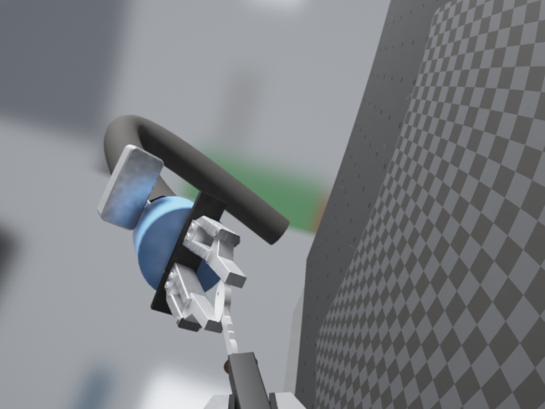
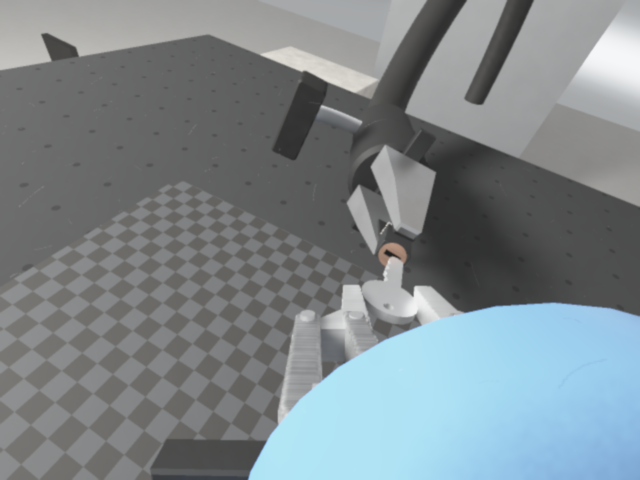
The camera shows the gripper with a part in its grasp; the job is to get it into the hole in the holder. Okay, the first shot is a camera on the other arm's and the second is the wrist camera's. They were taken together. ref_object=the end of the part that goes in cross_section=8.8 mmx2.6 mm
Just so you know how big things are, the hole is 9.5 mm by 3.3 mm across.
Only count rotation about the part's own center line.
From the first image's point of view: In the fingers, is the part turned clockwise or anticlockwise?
anticlockwise

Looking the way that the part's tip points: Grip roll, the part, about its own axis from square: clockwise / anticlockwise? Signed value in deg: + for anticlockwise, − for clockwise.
-14

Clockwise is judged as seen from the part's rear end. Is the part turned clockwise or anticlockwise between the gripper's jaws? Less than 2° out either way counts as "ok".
clockwise

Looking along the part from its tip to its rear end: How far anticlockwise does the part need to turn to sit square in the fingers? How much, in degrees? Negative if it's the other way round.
-14
